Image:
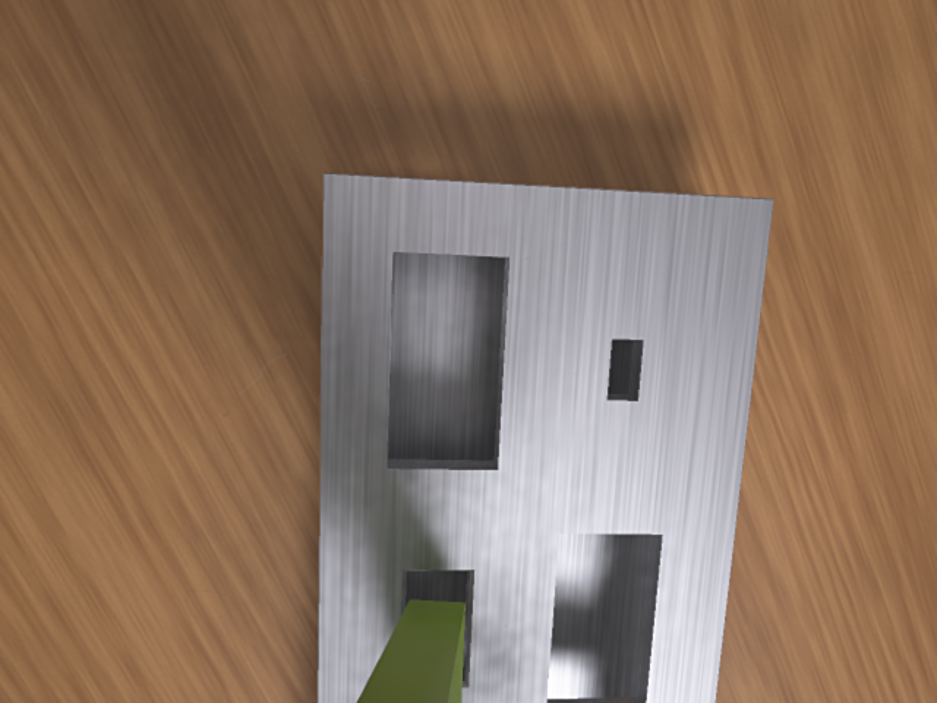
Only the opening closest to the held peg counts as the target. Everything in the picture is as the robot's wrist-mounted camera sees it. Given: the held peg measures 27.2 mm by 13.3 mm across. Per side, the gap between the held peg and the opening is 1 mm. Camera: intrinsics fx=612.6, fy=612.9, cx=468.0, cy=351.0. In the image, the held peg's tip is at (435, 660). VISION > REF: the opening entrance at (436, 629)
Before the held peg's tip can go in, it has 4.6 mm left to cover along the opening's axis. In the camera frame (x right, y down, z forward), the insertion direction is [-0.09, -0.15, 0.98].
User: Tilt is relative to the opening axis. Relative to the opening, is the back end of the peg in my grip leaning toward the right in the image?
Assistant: No

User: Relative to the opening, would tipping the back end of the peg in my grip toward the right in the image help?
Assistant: Yes

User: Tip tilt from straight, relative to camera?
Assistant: 17° away from the camera.

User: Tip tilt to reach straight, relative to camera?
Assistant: 17° toward the camera.

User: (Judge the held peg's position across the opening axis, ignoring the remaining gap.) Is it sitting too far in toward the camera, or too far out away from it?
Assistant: Too far out away from it

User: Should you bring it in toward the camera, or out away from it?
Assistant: In toward the camera
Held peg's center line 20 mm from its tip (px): (425, 696)
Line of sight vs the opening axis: 33°
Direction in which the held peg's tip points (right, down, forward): [0.04, 0.13, 0.99]
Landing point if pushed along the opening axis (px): (434, 648)
